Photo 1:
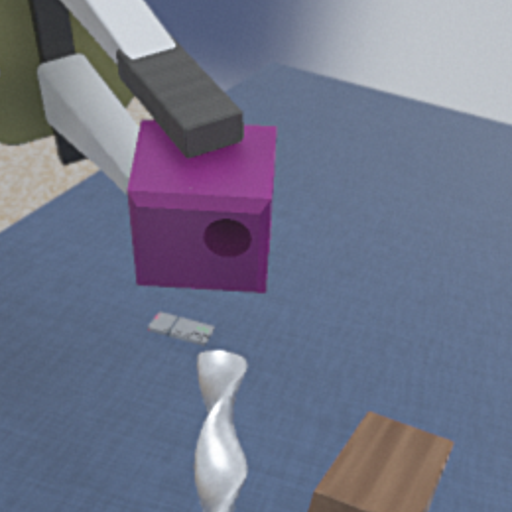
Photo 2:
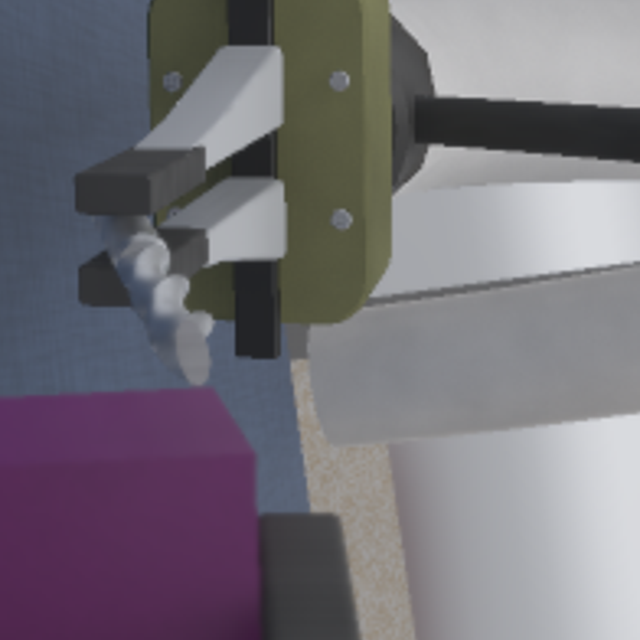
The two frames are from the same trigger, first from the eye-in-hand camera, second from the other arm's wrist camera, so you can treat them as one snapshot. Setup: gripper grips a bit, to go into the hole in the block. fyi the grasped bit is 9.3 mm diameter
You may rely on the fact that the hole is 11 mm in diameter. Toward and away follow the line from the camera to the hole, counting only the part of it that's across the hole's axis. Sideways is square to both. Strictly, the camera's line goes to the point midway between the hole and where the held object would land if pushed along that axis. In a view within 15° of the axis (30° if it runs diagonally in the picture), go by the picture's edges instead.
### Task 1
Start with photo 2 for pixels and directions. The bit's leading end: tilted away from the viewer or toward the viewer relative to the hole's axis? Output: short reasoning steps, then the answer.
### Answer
Leading end at (193, 352)
50 mm back along its center line: (148, 272)
If it were straight, that would be at (154, 293)
The difference has a component of 21.5 px toward the viewer
At about 6.11 px/mm, that's 21.5 / 6.11 = 3.5 mm
Its back end leans asin(3.5 / 50) = 4° that way, so its leading end points away from the viewer
So: Away
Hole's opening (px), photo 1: (227, 238)
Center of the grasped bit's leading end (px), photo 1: (222, 359)
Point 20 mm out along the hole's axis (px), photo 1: (220, 302)
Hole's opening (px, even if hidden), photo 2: (115, 479)
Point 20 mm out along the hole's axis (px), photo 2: (102, 431)
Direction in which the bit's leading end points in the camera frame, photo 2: [0.08, 0.15, -0.99]
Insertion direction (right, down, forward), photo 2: [0.06, 0.08, -0.99]
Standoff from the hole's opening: 48.8 mm
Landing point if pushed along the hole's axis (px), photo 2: (255, 446)
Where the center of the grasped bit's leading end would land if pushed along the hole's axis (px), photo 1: (240, 187)
